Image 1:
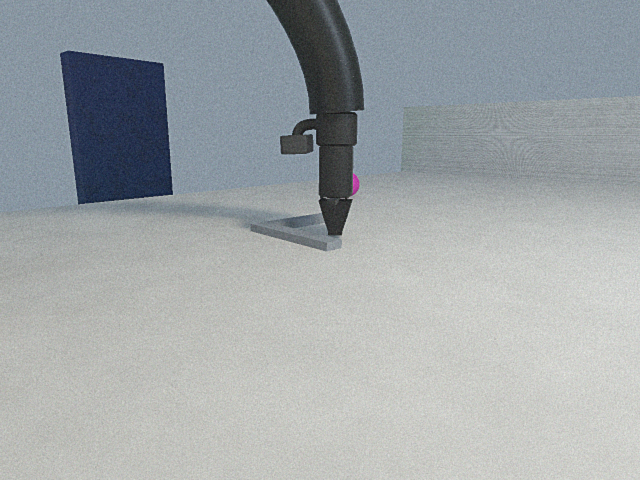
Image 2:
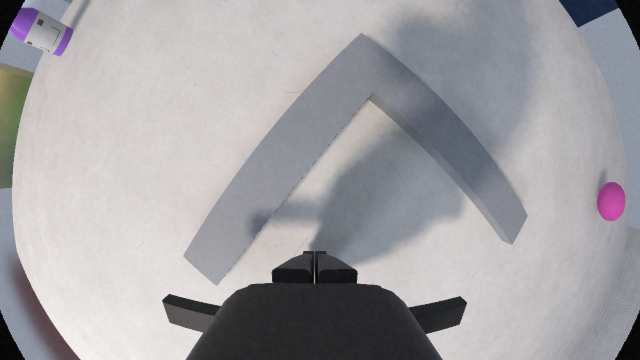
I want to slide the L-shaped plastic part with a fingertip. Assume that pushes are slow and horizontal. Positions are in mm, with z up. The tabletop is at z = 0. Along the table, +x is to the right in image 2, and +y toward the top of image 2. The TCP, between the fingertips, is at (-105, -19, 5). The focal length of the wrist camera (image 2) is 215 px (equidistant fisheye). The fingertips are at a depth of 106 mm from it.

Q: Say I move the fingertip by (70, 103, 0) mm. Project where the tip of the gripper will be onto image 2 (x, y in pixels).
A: (436, 80)

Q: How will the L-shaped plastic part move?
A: It slides along with almost no turn.
